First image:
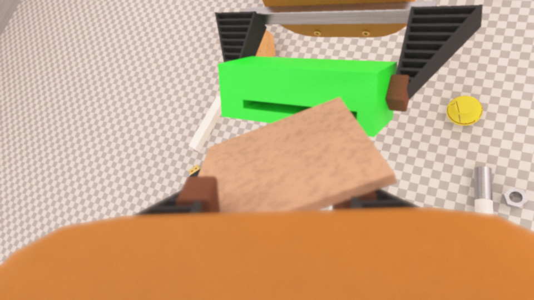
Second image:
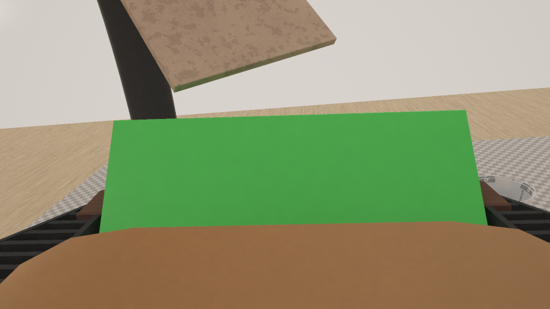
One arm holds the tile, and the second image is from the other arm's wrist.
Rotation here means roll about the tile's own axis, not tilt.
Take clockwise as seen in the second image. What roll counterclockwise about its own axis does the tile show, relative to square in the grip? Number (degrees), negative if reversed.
-20

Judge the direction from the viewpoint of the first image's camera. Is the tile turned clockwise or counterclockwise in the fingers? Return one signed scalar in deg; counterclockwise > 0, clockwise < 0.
20

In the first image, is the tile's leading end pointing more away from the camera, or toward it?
away

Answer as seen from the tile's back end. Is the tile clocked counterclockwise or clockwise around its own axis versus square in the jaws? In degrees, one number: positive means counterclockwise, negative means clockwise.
20
